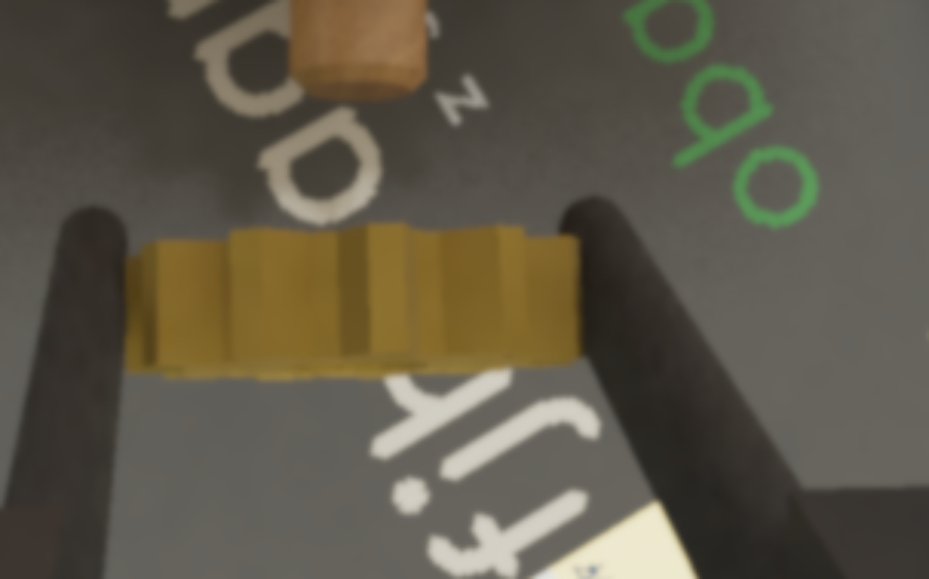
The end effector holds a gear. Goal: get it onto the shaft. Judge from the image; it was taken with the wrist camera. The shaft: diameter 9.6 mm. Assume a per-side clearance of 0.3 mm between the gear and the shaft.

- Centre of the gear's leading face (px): (350, 251)
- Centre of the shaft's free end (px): (357, 91)
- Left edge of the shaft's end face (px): (304, 91)
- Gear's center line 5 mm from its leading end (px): (352, 323)
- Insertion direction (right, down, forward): [0.01, -0.98, 0.20]
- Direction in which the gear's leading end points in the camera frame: [-0.02, -0.98, 0.20]
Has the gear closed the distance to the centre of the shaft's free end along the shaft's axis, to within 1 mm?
No
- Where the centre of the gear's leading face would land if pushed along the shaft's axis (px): (350, 96)
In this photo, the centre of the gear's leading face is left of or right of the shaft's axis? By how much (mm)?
Left, 0.5 mm
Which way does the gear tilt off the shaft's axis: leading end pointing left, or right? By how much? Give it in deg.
Left, 2°
